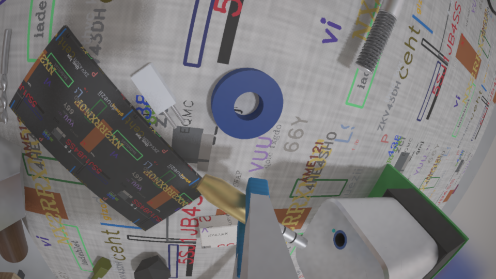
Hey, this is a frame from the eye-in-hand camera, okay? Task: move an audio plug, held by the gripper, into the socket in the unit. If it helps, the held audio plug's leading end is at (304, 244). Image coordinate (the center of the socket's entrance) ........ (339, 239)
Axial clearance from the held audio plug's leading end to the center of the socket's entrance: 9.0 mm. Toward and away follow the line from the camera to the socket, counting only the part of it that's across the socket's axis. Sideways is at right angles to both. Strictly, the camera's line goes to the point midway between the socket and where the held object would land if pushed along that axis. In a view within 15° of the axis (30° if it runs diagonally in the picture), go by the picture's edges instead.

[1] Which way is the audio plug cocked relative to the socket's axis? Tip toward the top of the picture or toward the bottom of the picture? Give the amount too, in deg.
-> 28° down

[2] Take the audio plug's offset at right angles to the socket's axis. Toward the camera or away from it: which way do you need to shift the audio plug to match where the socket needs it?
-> Toward

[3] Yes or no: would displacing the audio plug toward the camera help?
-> Yes
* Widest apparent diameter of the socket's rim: 14 px
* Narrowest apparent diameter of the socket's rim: 10 px
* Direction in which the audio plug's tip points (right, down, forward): [0.79, 0.58, 0.18]
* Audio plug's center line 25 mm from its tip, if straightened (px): (260, 248)
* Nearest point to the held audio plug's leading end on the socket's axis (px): (326, 241)
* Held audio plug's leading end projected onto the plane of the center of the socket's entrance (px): (318, 243)
